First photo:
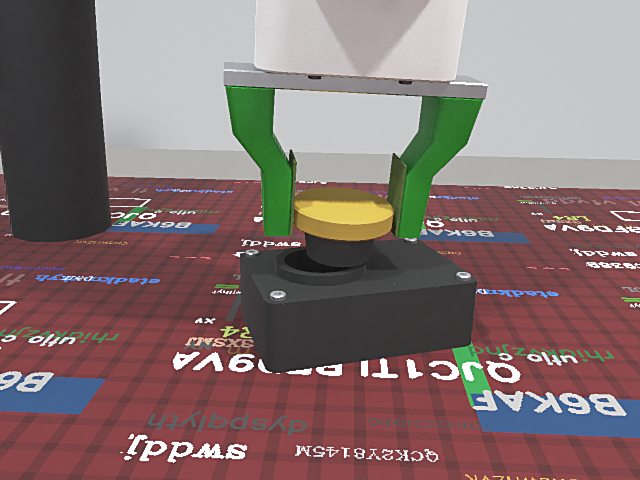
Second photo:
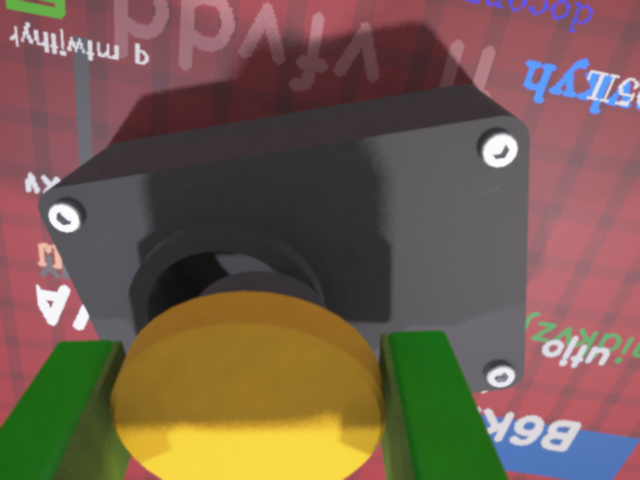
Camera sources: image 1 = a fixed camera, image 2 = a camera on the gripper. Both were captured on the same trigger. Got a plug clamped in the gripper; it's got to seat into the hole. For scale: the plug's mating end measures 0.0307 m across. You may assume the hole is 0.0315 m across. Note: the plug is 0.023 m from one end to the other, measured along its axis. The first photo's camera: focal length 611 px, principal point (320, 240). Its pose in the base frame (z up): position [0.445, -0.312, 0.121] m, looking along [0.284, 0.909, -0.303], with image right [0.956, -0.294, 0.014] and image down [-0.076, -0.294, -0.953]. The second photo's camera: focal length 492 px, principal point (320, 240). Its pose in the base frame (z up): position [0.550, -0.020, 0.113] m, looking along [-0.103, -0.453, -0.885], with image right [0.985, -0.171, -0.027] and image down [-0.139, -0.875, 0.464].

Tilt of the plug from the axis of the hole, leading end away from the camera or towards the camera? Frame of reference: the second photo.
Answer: towards

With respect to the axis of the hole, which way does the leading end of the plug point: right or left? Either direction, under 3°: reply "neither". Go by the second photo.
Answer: left

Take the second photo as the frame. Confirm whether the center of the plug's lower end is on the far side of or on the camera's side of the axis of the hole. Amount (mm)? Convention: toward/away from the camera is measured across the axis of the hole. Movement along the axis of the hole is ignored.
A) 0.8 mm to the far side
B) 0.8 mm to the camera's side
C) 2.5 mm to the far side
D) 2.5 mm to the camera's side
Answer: D

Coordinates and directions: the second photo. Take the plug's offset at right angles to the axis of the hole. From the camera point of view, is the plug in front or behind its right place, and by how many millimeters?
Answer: In front, 2.5 mm

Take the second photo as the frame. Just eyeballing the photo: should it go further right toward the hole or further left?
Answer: It should go further left.

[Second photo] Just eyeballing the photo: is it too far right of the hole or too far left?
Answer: It's too far right.
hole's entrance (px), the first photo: (320, 259)
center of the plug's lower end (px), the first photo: (337, 253)
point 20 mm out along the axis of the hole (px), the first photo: (321, 214)
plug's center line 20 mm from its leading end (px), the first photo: (341, 210)
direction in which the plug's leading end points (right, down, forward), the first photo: [-0.07, 0.92, 0.39]
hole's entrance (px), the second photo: (226, 319)
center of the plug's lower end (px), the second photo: (261, 326)
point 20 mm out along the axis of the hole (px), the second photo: (202, 393)
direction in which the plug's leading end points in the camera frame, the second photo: [-0.02, -0.55, 0.84]
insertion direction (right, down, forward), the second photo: [0.03, -0.46, 0.89]
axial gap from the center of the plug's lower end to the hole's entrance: 2.5 mm
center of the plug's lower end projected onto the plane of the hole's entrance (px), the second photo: (263, 318)
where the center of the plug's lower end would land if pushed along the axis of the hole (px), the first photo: (337, 258)

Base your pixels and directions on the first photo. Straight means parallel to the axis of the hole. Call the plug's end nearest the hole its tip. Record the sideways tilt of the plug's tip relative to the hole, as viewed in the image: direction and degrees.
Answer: Left, 4°

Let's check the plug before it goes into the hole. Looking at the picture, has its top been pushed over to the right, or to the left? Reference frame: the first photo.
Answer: Right
